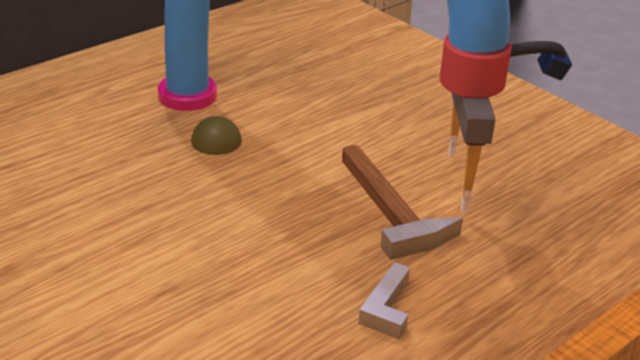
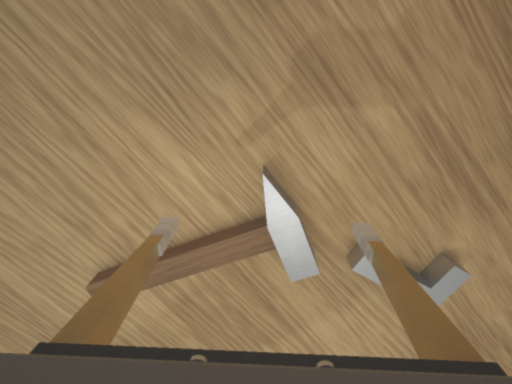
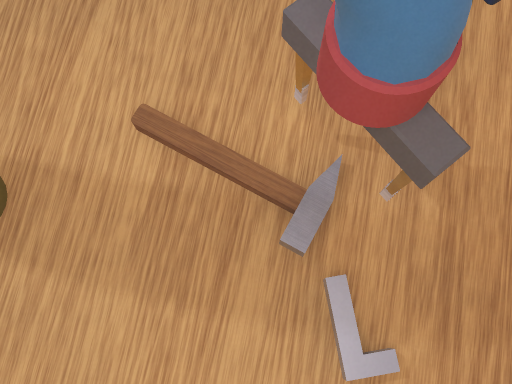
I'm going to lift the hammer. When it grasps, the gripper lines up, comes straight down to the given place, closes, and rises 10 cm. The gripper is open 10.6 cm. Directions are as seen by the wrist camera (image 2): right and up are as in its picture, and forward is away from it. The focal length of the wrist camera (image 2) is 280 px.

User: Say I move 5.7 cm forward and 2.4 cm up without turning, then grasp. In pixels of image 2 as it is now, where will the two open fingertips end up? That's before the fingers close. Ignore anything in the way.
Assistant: (198, 185) and (328, 188)

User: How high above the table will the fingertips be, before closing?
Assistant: 2.1 cm

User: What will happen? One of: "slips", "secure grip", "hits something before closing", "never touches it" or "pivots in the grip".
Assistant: pivots in the grip

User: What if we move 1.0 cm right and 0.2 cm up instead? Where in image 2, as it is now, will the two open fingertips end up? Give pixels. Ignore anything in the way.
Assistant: (195, 218) and (369, 223)

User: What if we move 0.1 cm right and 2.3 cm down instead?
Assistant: (181, 260) and (355, 265)

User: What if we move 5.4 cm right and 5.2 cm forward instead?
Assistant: (264, 215) and (398, 219)

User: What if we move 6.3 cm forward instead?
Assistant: (199, 214) and (326, 217)

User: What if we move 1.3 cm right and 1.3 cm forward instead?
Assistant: (203, 220) and (365, 224)

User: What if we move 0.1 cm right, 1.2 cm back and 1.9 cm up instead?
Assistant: (175, 192) and (361, 197)

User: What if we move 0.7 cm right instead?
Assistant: (189, 222) and (363, 227)

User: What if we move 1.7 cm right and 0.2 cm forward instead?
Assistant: (206, 222) and (378, 227)
